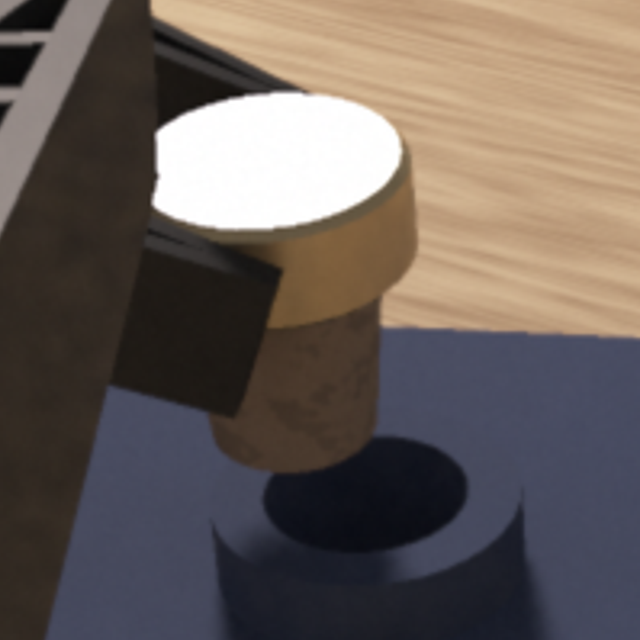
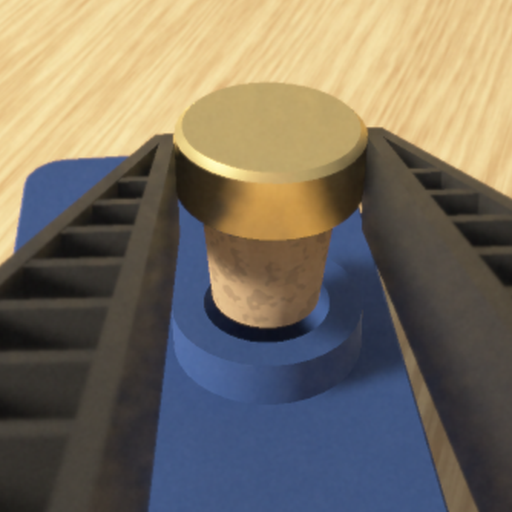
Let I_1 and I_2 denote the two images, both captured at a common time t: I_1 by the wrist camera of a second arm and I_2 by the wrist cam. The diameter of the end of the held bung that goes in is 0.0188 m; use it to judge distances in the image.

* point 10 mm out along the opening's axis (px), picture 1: [358, 402]
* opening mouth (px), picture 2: [266, 300]
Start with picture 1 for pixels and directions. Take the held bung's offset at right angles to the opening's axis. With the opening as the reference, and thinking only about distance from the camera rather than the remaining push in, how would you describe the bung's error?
Further from the camera than the target
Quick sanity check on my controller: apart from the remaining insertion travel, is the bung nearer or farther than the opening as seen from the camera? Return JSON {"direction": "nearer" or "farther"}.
{"direction": "farther"}
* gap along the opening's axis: 0.69 cm
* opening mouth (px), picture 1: [365, 492]
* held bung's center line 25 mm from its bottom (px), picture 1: [270, 196]
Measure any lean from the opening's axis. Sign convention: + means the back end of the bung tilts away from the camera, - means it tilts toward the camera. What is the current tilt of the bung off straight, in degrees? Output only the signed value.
-1.8
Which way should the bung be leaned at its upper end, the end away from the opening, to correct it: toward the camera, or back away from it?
Back away from it
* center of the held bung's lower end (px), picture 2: [265, 292]
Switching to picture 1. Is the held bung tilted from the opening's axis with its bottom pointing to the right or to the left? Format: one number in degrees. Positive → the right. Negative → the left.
0.6
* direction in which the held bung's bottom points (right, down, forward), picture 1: [0.09, 0.90, 0.42]
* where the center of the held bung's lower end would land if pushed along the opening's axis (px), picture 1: [300, 484]
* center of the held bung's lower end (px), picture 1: [295, 423]
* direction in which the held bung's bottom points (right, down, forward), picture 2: [0.01, 0.85, 0.52]
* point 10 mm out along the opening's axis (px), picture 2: [265, 249]
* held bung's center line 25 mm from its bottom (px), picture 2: [270, 149]
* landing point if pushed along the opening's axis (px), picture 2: [266, 328]
